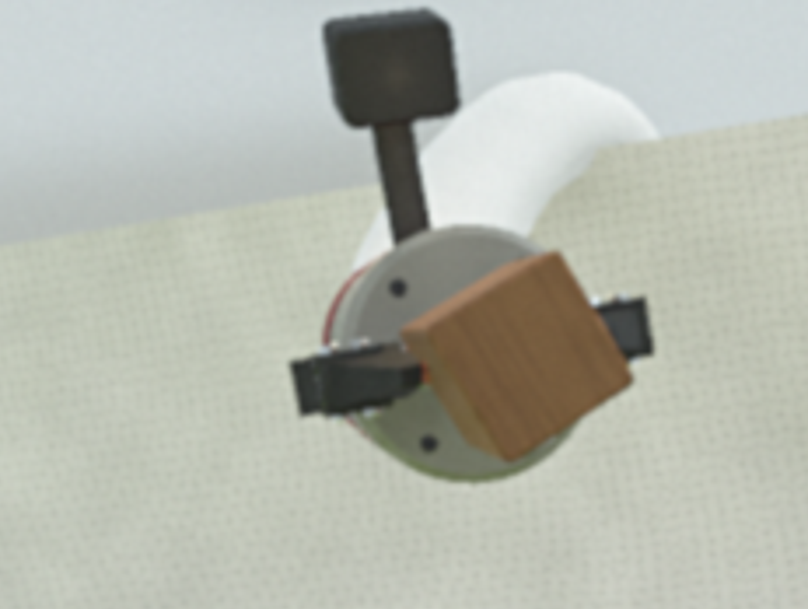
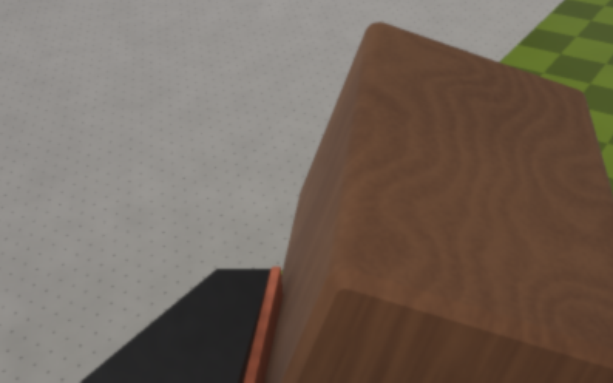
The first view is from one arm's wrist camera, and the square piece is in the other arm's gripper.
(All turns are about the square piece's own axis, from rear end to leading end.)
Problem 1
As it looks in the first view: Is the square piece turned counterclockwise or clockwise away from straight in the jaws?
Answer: counterclockwise
